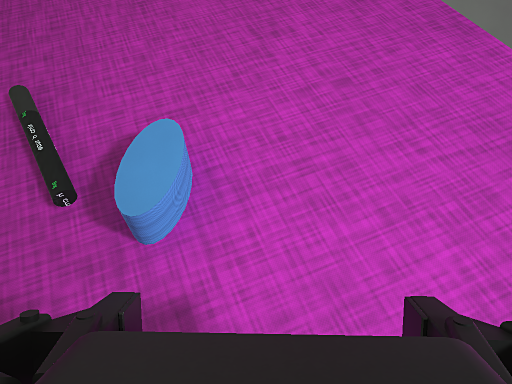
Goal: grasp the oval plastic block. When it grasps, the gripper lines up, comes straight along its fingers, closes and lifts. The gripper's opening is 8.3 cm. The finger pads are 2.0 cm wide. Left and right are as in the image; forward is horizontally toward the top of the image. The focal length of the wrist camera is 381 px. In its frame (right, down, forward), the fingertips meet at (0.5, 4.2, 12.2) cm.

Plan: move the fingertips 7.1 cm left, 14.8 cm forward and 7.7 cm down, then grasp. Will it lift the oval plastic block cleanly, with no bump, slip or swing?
Yes.

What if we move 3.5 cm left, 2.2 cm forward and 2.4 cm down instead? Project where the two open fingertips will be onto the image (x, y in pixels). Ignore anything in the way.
(83, 287) and (285, 290)

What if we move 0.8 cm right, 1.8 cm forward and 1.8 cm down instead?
(182, 289) and (398, 292)

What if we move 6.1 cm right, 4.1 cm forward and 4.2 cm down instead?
(309, 261) and (488, 263)

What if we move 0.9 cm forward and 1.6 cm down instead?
(158, 312) and (384, 315)
